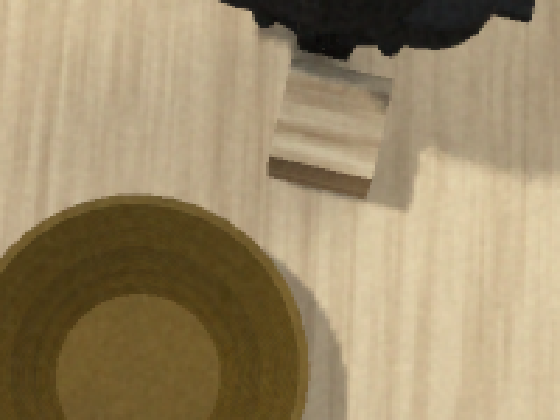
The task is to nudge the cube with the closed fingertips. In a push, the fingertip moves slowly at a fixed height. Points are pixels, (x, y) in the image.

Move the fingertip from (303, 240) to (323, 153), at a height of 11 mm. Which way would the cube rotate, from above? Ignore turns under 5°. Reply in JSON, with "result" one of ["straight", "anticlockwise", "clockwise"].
{"result": "straight"}
